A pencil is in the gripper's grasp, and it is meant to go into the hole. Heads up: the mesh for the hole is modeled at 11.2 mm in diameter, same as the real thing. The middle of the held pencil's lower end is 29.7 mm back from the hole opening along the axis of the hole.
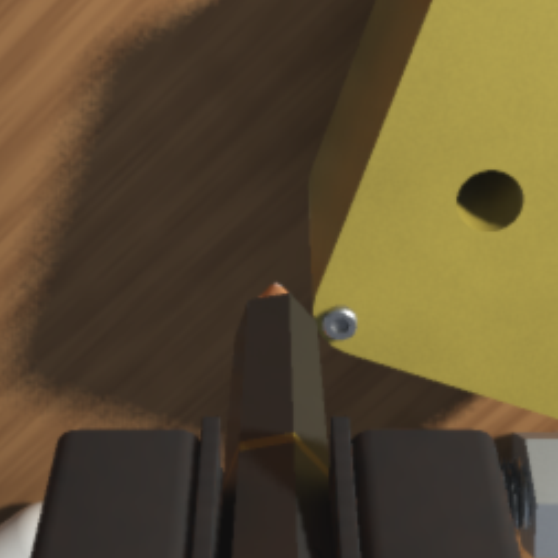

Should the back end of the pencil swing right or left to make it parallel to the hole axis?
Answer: left

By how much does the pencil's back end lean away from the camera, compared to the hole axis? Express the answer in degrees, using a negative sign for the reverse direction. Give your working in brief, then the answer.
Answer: If it were straight, the pencil would be seen about 28° from end-on
It's seen about 23° from end-on
Its back end leans 28 - 23 = 5° towards the camera, so its leading end points away from the camera
So: -5
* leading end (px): [275, 286]
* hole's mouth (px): [489, 201]
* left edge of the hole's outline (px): [456, 207]
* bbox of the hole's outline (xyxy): [456, 170, 523, 231]
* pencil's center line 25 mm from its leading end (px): [275, 373]
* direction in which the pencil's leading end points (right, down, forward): [0.00, -0.19, 0.98]
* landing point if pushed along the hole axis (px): [278, 200]
